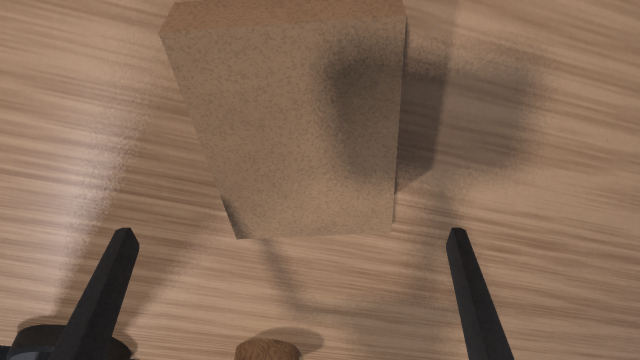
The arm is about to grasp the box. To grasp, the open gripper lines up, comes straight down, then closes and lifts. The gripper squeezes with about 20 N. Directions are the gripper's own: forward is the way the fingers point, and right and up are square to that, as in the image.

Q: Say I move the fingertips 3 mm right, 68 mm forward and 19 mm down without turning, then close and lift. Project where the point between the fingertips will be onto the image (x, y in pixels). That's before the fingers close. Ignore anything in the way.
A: [309, 131]

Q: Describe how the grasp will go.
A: It's held firmly, and lifts cleanly.
